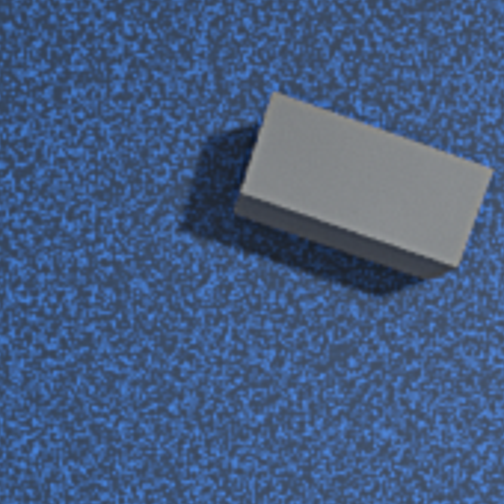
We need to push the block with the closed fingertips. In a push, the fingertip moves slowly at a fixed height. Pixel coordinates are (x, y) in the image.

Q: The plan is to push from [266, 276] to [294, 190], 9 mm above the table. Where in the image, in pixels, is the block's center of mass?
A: [356, 192]

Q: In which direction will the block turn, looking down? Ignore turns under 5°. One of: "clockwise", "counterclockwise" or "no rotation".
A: clockwise
